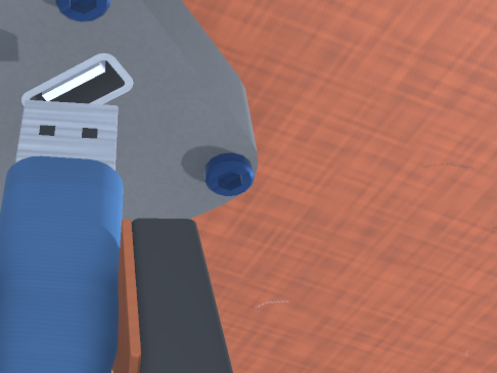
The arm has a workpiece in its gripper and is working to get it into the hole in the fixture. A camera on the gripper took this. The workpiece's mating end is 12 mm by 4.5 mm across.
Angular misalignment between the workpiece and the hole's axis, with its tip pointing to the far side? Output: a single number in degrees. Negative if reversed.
-2

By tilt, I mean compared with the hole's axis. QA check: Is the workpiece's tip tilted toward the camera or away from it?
The tip is tilted 2° toward the camera.

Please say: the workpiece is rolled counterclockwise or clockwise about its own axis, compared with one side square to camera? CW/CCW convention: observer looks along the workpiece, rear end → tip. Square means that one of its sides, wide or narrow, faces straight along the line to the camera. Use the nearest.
counterclockwise

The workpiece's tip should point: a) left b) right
a

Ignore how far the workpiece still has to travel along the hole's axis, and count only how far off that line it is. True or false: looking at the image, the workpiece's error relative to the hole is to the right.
False

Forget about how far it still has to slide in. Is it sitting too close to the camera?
Yes

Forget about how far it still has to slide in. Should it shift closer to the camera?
No

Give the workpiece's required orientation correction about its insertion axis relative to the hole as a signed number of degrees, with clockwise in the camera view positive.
-36°

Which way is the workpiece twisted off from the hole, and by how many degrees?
Clockwise, 36°

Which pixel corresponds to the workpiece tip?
[71, 114]

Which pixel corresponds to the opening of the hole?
[76, 91]

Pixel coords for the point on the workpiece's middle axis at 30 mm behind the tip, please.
[52, 304]

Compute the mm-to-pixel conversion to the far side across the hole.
5.7

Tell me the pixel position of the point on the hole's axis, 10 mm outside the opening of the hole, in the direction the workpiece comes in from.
[75, 141]

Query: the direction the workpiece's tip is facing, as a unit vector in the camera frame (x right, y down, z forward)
[0.09, -0.59, 0.80]

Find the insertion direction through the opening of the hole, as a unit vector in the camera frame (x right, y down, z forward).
[0.04, -0.57, 0.82]

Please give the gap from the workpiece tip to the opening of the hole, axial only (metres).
0.0067 m

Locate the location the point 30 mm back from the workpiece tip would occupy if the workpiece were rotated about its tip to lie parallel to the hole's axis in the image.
[64, 300]

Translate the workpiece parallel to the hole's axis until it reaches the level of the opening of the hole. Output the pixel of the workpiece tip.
[72, 81]
